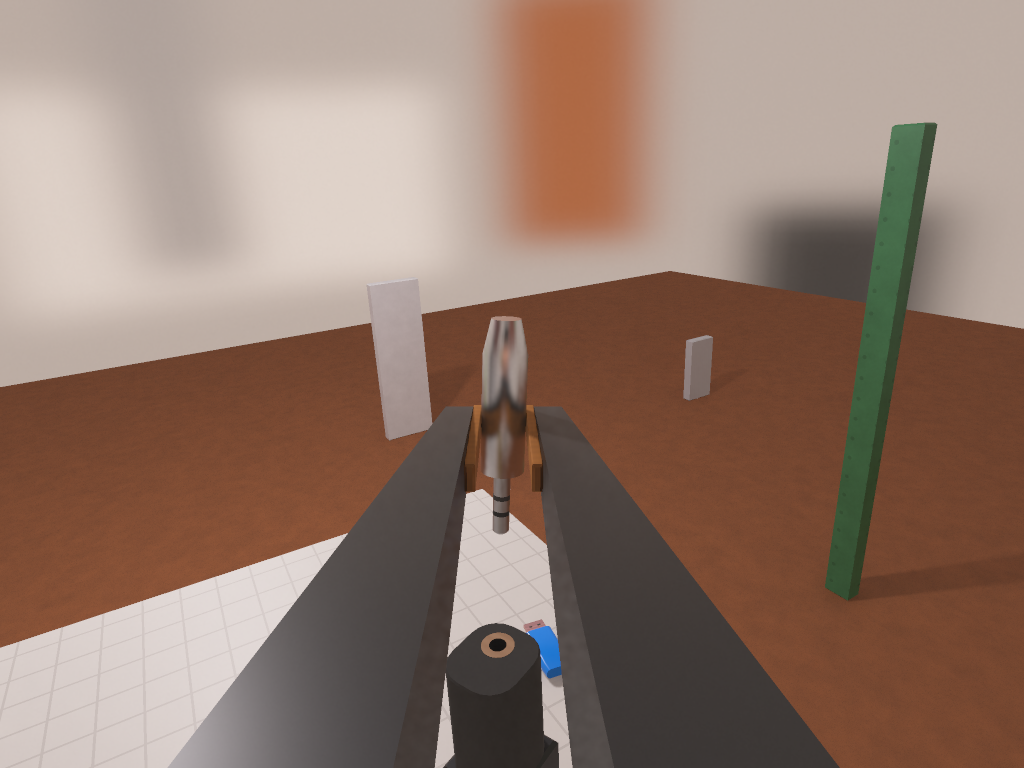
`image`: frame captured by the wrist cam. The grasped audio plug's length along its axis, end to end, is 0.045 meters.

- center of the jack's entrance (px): x=497, y=645
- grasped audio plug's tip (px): x=500, y=531
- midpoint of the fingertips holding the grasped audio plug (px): x=503, y=415
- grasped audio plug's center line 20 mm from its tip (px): x=503, y=442
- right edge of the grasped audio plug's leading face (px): x=506, y=531
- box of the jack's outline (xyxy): [488, 638, 506, 651]
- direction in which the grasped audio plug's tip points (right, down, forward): [-0.03, 0.97, 0.25]
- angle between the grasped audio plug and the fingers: 90°
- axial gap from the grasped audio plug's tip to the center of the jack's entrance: 34.2 mm
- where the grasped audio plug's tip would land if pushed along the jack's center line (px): x=508, y=659

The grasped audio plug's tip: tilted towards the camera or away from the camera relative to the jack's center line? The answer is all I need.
towards

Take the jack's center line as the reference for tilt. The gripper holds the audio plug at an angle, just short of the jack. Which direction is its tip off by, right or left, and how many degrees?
Left, 5 degrees

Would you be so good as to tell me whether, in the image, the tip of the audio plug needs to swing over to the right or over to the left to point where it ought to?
It needs to swing 5° over to the right.

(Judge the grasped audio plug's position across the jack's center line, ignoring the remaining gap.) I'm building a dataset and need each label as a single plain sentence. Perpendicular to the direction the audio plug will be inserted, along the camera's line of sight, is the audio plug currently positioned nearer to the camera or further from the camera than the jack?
It is positioned nearer to the camera.

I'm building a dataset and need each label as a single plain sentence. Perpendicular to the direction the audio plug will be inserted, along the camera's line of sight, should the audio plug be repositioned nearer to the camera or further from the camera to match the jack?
It should be repositioned further from the camera.

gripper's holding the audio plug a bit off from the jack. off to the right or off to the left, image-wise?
to the right

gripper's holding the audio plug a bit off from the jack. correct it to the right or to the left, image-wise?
to the left
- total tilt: 7°
